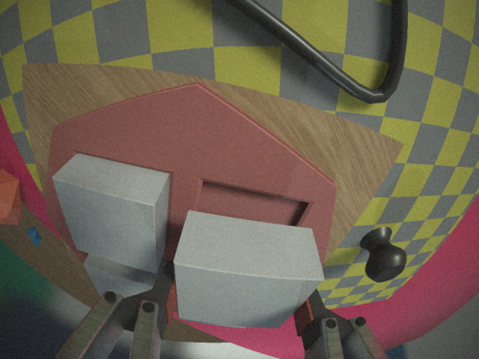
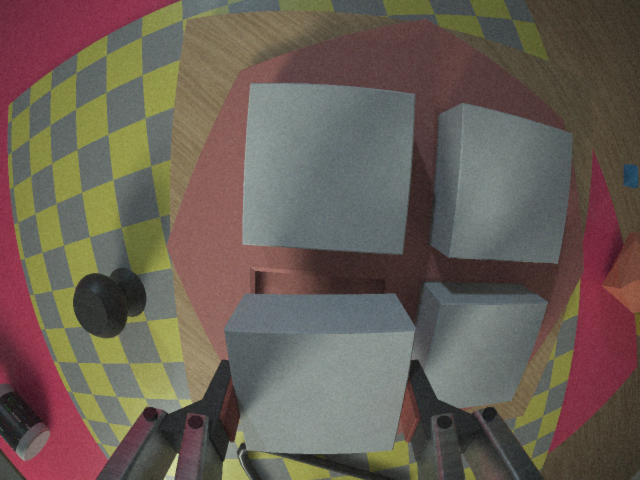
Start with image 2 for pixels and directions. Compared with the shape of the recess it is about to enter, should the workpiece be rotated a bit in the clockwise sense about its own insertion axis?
Yes
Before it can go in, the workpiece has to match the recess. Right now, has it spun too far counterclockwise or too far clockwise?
counterclockwise
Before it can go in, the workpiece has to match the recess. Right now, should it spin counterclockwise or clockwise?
clockwise
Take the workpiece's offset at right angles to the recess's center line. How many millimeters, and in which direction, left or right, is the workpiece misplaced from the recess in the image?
1.9 mm, right
